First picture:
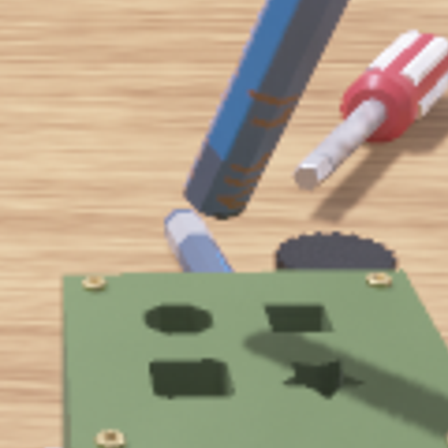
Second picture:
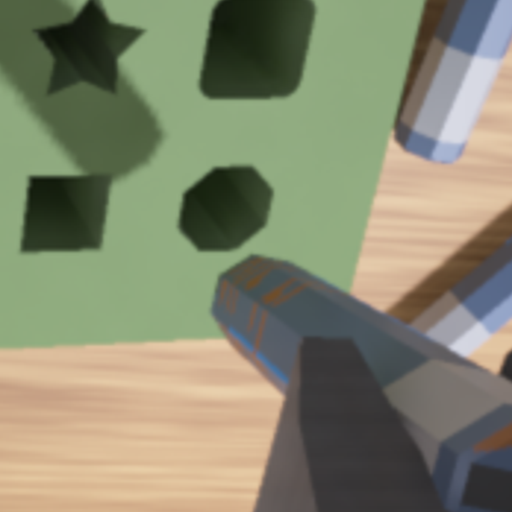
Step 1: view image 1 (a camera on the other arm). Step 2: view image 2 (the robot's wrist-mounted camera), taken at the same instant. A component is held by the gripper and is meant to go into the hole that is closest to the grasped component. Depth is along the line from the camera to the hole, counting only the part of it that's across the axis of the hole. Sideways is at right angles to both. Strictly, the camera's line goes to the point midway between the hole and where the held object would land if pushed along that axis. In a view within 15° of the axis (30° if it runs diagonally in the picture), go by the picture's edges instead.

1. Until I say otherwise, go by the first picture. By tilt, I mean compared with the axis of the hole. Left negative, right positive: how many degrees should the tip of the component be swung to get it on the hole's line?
16°
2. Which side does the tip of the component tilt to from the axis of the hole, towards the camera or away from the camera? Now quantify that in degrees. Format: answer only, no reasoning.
away, 21 degrees
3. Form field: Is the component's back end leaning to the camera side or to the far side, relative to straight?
The back end leans 21° to the camera side.
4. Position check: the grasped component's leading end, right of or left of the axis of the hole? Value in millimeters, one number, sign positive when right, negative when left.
5
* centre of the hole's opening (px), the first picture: [178, 319]
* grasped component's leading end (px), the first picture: [213, 198]
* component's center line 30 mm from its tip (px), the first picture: [282, 52]
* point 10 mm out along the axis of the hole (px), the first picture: [180, 264]
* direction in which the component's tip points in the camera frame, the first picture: [-0.14, 0.62, 0.77]
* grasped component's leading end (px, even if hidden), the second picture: [259, 302]
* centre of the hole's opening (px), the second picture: [225, 209]
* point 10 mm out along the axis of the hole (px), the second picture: [257, 250]
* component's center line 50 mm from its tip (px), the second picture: [394, 402]
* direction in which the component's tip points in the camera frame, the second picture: [0.02, -0.16, 0.99]
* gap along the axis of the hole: 22 mm
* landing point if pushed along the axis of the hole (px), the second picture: [189, 207]
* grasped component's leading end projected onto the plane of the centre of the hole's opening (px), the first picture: [206, 320]
